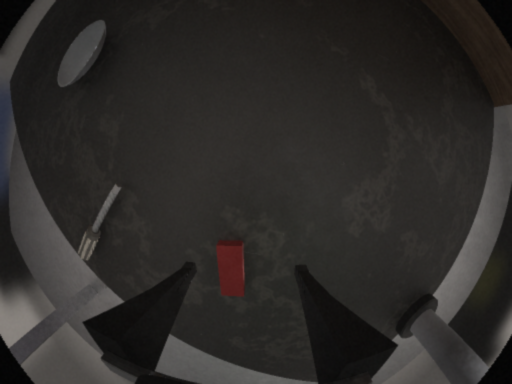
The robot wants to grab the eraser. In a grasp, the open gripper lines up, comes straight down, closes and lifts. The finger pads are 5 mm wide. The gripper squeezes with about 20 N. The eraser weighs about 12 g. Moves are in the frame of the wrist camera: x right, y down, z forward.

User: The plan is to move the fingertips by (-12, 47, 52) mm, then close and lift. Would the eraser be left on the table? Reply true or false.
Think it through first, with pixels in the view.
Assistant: Open fingertips: (204, 287) and (269, 290)
Their height above the table: 3 mm
Way in: clear.
The fingers overlap it by 9 mm from their tips.
Width at the pads: 21 mm
Once gripped, the pads press on it head-on.
Weight: about 12 g
Center of mass: (231, 269), 27 mm horizontally from the middle of where it's gripped
The pads can hold that.
Answer: false

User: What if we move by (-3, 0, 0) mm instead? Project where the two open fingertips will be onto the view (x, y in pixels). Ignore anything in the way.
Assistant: (192, 266) and (290, 270)

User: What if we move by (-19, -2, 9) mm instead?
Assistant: (177, 258) and (266, 263)
